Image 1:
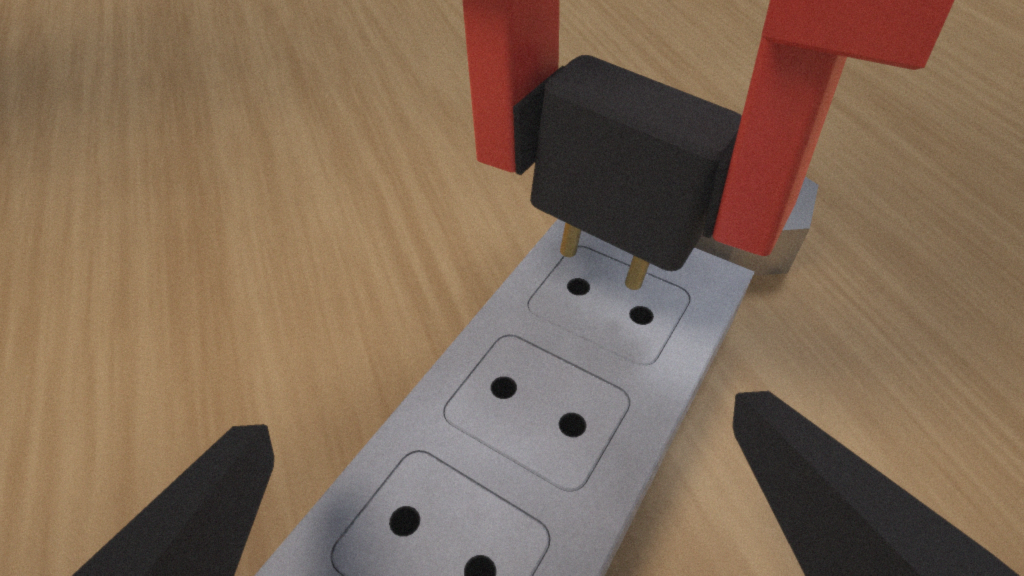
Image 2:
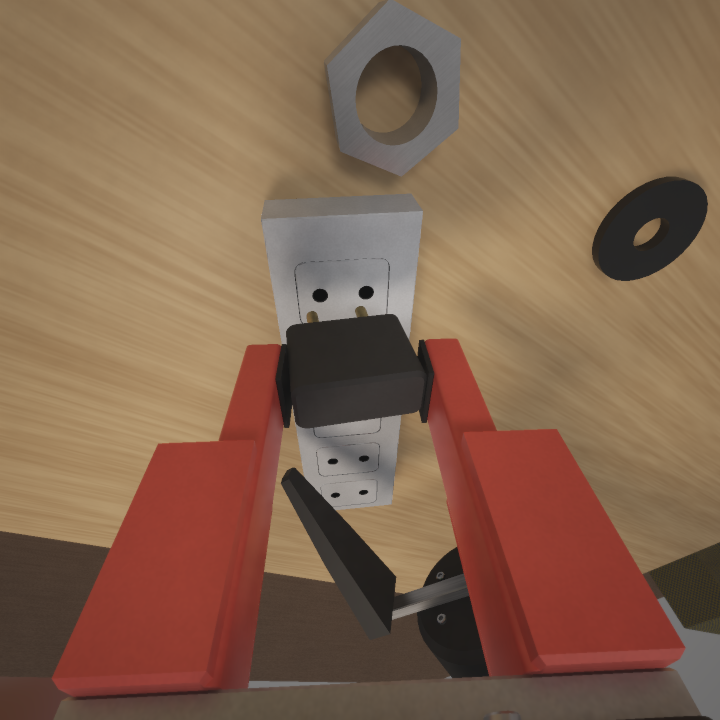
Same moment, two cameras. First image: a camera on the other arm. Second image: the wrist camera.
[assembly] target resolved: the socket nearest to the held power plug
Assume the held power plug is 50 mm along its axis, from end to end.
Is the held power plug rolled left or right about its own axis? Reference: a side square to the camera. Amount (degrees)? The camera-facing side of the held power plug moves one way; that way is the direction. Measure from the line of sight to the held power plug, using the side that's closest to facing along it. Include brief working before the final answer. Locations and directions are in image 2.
Across its leading end, its midline runs from [306, 315] to [365, 309]
Square to the camera, that would run from [307, 320] to [364, 304]
So it's rolled about 11° right
Answer: Right, 11 deg
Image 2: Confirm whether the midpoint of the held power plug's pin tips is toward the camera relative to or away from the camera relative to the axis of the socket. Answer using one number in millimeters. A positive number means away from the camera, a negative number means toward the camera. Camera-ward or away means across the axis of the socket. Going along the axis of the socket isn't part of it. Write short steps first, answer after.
Image 2: leading end at [336, 312], socket at [343, 294]
Image 1: leading end at [599, 268], socket at [609, 300]
Let g be the gap along the axis, d the offset away from image 2's camera, and s the offset to the right in image 2
s ≈ -3.9 mm
In image 2 it looks 6.5 mm out along the axis: 0.51 g + 0.86 d + 0.02 s = 6.5
In image 1 it looks 7.8 mm out along the axis: 0.65 g - 0.74 d - 0.17 s = 7.8
Solving: g = 11.8 mm, d = 0.7 mm
Answer: +0.7
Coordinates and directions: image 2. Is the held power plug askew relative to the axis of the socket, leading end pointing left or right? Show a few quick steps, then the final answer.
Leading end at [336, 312]
50 mm back along its center line: [361, 402]
If it were straight, that would be at [348, 406]
The difference has a component of 13.3 px right
At about 3.43 px/mm, that's 13.3 / 3.43 = 3.9 mm
Its tail end leans asin(3.9 / 50) = 4° that way, so its leading end points left
Answer: Left
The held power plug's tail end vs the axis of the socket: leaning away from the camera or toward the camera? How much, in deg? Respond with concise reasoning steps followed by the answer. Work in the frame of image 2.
Leading end at [336, 312]
50 mm back along its center line: [361, 402]
If it were straight, that would be at [348, 406]
The difference has a component of 2.3 px toward the camera
At about 2.34 px/mm, that's 2.3 / 2.34 = 1.0 mm
Its tail end leans asin(1.0 / 50) = 1° that way, so its leading end points away from the camera
Answer: Toward, 1 deg
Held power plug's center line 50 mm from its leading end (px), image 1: [646, 101]
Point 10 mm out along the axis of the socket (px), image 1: [613, 276]
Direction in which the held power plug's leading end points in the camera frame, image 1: [-0.08, 0.64, 0.76]
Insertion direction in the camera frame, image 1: [0.00, 0.66, 0.75]
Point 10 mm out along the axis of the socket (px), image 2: [345, 307]
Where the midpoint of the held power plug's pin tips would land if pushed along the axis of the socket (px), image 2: [334, 296]
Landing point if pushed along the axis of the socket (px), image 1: [595, 297]
